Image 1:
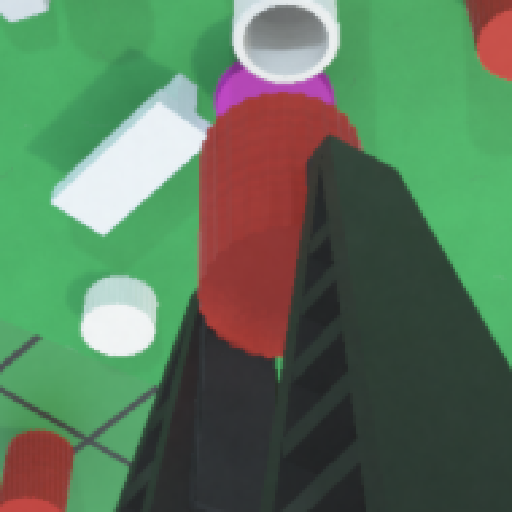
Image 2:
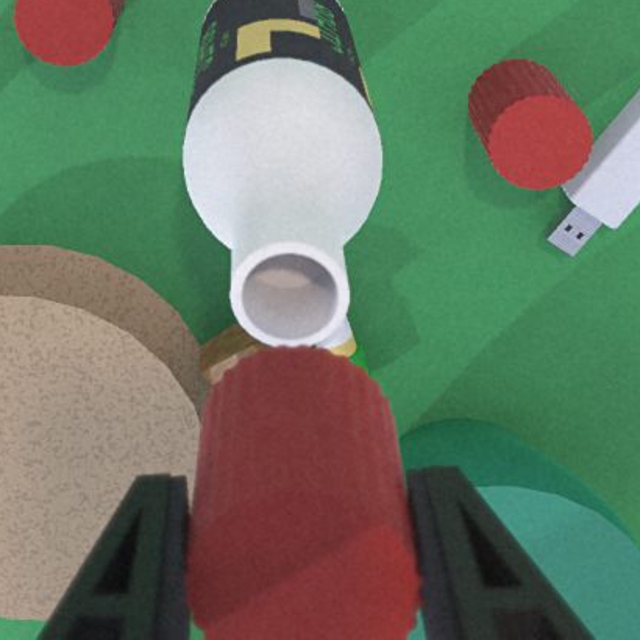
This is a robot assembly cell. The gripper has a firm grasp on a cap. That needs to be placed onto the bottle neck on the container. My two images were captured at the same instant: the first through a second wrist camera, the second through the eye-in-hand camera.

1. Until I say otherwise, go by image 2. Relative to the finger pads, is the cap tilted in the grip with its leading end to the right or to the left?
Right

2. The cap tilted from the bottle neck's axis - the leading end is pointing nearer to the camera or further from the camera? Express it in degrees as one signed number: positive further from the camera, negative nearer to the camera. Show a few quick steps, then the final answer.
Leading end at (297, 430)
20 mm back along its center line: (300, 542)
If it were straight, that would be at (304, 546)
The difference has a component of 4.2 px nearer to the camera
At about 8.09 px/mm, that's 4.2 / 8.09 = 0.5 mm
Its back end leans asin(0.5 / 20) = 1° that way, so its leading end points further from the camera
So: 1

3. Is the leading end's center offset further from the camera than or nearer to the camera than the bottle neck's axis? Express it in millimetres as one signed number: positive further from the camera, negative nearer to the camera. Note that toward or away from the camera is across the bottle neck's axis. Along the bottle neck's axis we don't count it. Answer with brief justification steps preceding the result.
Image 2: leading end at (297, 430), bottle neck at (289, 297)
Image 1: leading end at (281, 156), bottle neck at (285, 41)
Let g be the gap along the axis, d the offset away from image 2's camera, and s the offset to the right in image 2
s ≈ 0.0 mm
In image 2 it looks 15.7 mm out along the axis: 0.48 g + 0.88 d = 15.7
In image 1 it looks 16.4 mm out along the axis: 0.57 g - 0.47 d + 0.68 s = 16.4
Solving: g = 30.0 mm, d = 1.5 mm
So: 1.5

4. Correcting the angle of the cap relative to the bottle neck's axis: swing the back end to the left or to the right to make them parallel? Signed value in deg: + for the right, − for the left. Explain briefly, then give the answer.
Leading end at (297, 430)
20 mm back along its center line: (300, 542)
If it were straight, that would be at (304, 546)
The difference has a component of 3.6 px to the left
At about 9.71 px/mm, that's 3.6 / 9.71 = 0.4 mm
Its back end leans asin(0.4 / 20) = 1° that way, so its leading end points to the right
So: 1

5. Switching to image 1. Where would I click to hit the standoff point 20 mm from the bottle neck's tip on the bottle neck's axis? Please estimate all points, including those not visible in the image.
(287, 116)

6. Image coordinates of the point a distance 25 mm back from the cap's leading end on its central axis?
(289, 281)

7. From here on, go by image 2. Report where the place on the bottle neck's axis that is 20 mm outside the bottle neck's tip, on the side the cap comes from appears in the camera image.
(294, 374)

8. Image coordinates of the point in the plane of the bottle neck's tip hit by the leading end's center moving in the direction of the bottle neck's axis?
(290, 305)

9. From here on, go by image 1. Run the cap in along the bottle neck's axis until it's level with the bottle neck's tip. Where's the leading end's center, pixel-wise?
(279, 37)

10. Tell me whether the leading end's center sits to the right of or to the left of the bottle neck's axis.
Left
